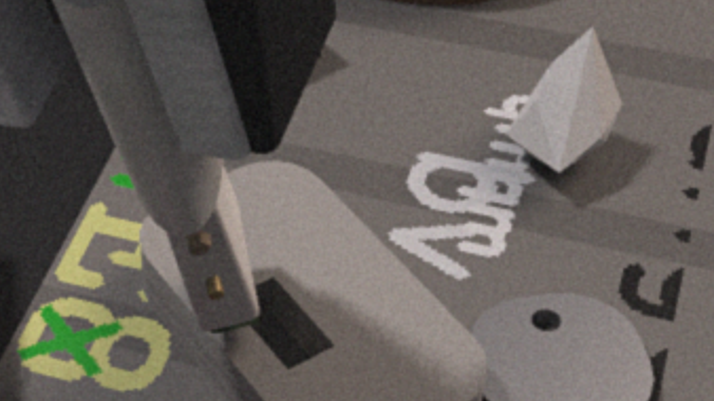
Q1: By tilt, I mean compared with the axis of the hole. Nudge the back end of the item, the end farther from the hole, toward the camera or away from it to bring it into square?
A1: Away from it

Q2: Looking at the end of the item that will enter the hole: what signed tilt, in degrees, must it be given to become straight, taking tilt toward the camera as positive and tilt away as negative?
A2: 6.8°

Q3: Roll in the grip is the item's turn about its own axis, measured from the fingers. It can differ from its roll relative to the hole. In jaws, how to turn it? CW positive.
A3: +30.0°

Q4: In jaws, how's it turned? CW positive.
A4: -30.0°

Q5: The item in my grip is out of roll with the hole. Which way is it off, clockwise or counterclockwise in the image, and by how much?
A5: Clockwise, by 24.4°.

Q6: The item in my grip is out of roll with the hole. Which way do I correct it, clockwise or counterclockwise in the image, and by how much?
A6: Counterclockwise, by 24.4°.

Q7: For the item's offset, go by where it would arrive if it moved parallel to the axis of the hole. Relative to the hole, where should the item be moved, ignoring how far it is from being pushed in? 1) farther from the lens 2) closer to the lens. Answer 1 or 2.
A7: 2

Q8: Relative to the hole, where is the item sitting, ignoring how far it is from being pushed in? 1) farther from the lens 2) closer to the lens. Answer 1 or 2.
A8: 1

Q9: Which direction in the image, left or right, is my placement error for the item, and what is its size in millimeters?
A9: Left, 6.4 mm

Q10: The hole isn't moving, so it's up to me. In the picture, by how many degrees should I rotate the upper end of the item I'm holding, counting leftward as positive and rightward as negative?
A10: -12.1°

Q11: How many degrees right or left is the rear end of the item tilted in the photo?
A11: 12.1° left.
